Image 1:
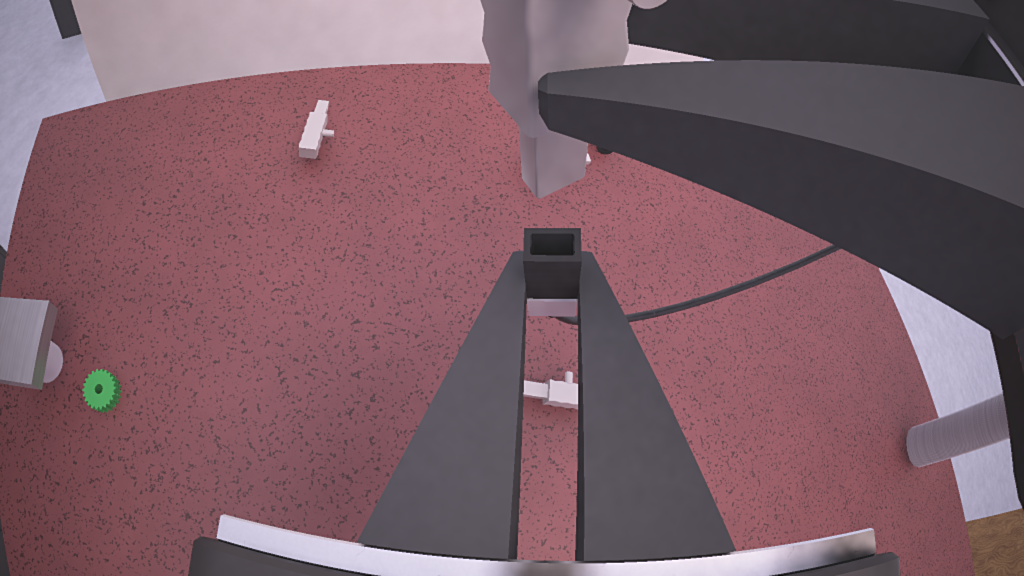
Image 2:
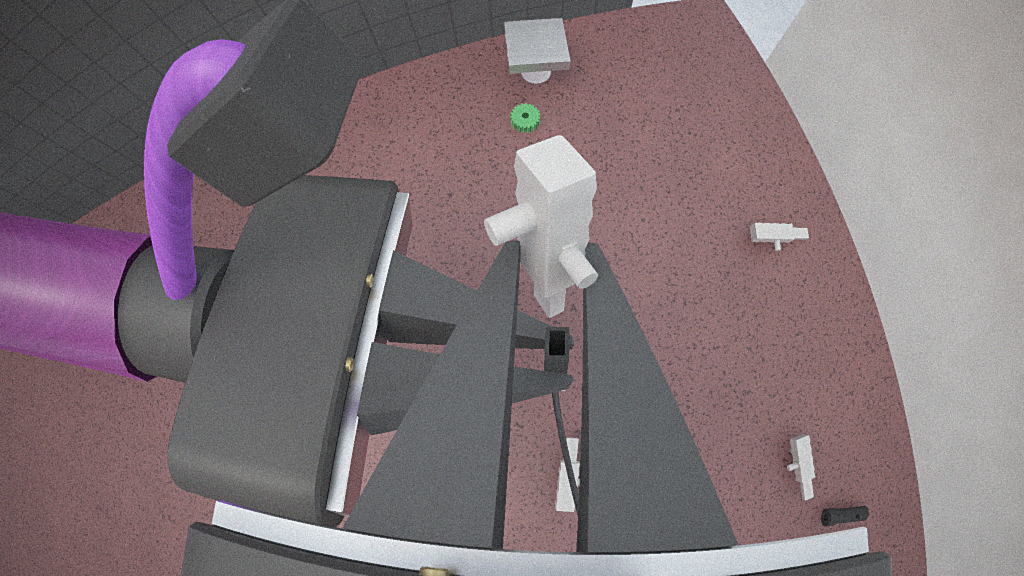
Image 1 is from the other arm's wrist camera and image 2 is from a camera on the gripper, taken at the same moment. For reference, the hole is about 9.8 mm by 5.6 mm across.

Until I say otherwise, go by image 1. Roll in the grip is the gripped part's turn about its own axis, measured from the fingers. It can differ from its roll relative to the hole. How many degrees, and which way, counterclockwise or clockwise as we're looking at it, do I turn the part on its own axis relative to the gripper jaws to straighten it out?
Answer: 32 degrees clockwise
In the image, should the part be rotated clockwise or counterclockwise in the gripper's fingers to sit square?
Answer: clockwise
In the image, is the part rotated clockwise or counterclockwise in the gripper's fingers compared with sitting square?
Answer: counterclockwise
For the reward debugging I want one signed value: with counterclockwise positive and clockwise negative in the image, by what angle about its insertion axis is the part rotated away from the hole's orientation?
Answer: 32°
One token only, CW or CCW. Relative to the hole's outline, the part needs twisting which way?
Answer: CW
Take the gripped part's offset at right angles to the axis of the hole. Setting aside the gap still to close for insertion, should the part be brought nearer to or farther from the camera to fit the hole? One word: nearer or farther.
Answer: farther
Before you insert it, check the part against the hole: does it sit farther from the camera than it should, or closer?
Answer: Closer
